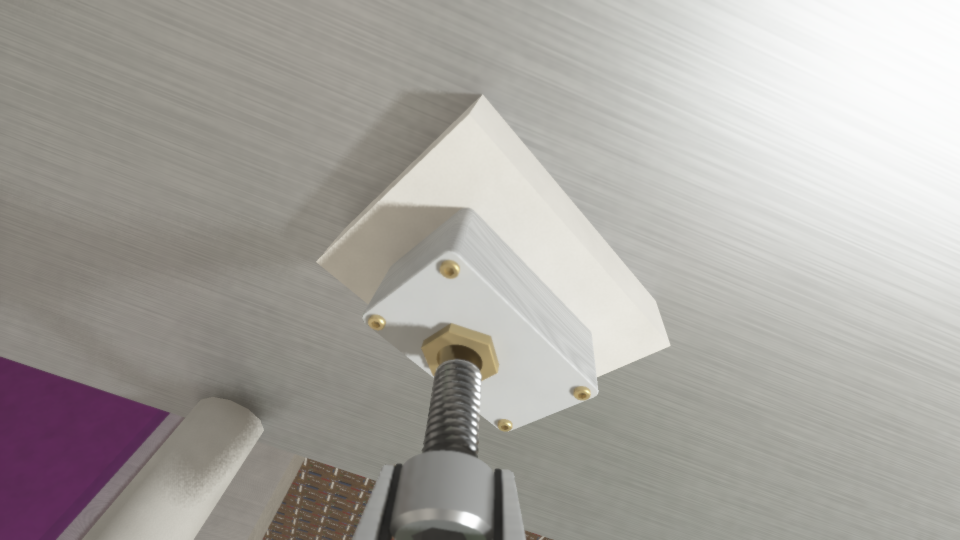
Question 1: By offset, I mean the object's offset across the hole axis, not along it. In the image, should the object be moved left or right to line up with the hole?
Left
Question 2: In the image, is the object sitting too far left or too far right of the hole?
Right
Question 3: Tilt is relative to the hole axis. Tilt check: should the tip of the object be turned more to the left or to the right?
right
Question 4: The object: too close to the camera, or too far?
Too close
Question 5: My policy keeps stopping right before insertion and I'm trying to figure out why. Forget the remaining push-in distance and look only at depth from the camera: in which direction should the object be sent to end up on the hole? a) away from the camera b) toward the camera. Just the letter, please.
a
